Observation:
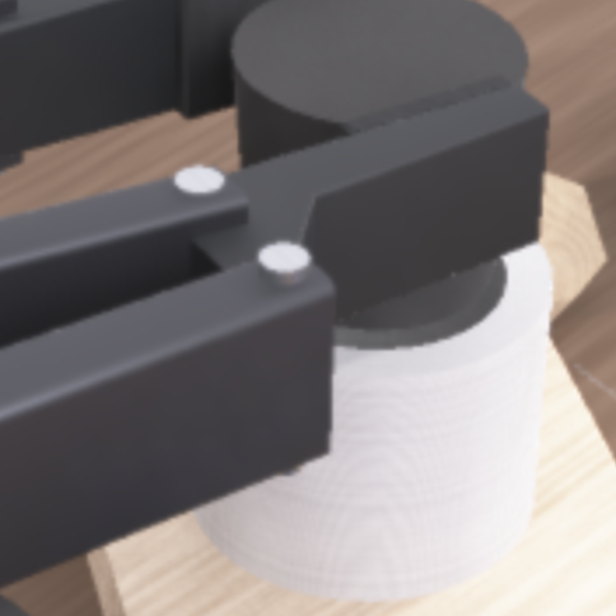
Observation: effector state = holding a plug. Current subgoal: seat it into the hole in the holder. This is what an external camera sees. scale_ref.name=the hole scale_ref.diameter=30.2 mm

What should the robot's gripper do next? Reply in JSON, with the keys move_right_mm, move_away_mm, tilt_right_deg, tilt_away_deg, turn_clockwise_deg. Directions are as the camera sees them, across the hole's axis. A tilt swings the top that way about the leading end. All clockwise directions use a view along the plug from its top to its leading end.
{"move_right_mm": 0.0, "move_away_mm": 0.0, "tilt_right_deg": 0, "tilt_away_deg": 0, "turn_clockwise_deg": 0}
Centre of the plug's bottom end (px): [372, 260]
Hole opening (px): [371, 270]
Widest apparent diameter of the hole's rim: 272 px
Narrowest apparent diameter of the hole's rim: 152 px
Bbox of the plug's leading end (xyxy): [250, 195, 492, 330]
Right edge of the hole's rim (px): [507, 276]
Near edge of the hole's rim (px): [367, 349]
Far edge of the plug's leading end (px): [374, 195]
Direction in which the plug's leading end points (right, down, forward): [-0.06, 0.80, 0.59]
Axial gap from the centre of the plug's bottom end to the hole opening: 1 mm
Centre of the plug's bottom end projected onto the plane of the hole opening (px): [371, 270]
